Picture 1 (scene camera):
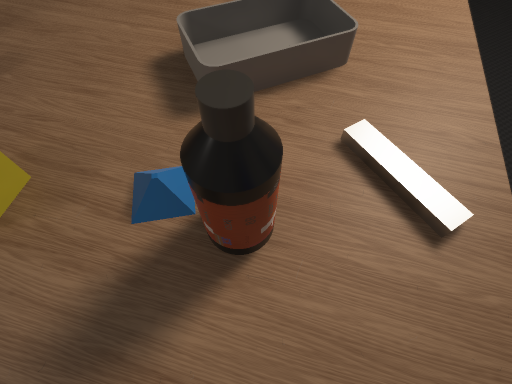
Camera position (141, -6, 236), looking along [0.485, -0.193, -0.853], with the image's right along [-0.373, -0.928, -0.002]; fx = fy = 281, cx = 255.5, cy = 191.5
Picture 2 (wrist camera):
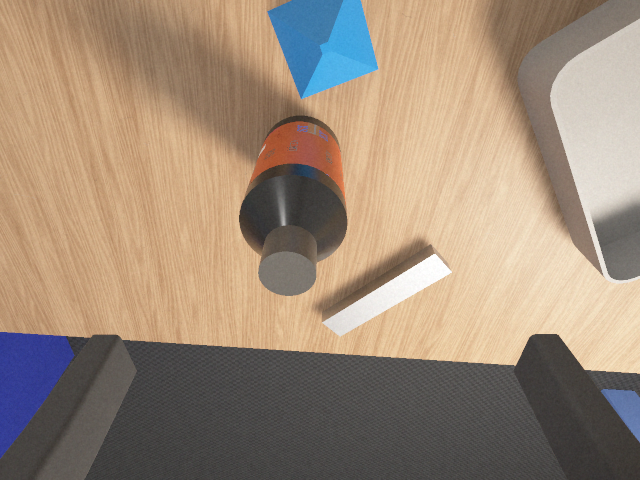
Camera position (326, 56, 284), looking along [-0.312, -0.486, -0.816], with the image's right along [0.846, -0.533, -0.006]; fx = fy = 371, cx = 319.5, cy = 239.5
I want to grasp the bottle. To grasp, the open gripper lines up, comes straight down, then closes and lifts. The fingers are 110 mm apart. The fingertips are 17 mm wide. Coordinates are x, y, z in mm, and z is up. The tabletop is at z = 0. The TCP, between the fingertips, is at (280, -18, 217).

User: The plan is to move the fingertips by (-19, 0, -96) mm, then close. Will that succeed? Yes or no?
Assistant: No

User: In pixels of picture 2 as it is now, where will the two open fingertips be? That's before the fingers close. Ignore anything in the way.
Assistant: (183, 210) and (400, 209)

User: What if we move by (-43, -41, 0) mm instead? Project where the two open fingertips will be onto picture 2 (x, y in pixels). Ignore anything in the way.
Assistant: (136, 453) and (433, 454)

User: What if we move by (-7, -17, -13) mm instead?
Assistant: (169, 355) and (495, 355)

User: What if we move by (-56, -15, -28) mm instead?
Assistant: (92, 363) and (360, 363)
